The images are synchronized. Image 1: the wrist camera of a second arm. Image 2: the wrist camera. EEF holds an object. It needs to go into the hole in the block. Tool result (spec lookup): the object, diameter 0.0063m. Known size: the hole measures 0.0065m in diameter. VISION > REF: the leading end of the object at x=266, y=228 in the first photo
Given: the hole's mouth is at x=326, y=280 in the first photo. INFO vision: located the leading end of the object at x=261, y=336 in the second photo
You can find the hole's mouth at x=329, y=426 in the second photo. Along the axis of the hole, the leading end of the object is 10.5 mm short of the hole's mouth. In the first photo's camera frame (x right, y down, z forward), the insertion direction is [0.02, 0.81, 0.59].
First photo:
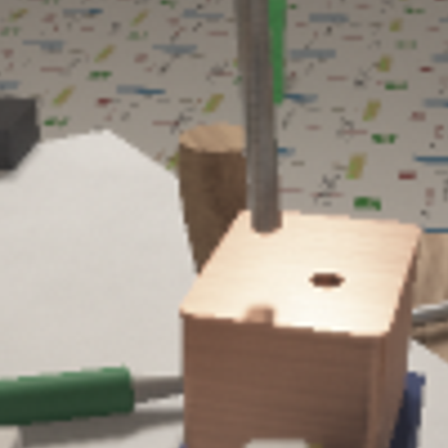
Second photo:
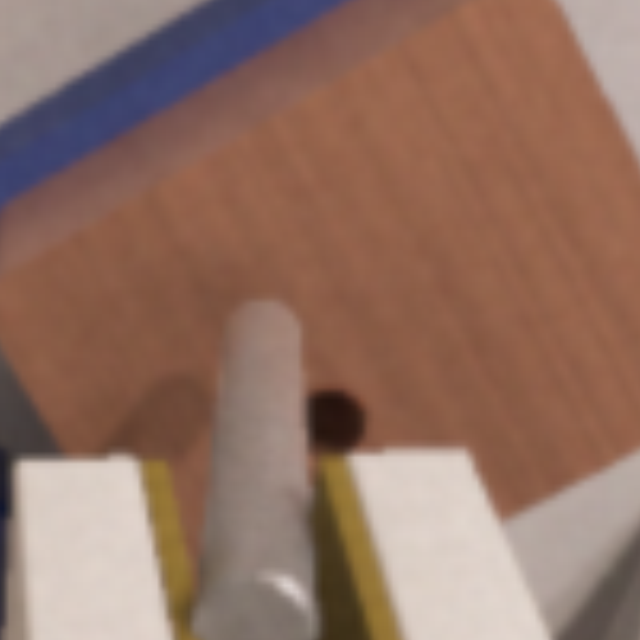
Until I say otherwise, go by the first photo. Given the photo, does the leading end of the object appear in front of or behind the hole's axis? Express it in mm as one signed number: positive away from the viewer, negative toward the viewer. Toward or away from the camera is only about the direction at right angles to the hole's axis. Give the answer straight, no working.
1
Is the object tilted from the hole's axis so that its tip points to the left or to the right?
Right
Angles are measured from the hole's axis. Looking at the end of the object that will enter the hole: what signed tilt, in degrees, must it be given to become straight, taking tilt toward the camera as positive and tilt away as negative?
4°
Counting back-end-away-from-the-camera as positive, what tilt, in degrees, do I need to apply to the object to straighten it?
4 degrees
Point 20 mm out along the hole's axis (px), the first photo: x=331, y=186
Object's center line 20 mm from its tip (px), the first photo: x=259, y=132
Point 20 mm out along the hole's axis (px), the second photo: x=361, y=488
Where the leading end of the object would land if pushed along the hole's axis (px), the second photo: x=249, y=310
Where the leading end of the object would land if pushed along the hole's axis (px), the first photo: x=266, y=276
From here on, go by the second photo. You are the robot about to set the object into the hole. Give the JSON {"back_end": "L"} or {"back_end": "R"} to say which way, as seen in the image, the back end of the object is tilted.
{"back_end": "L"}
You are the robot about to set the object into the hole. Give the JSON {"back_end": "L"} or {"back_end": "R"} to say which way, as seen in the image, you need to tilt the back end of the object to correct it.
{"back_end": "R"}
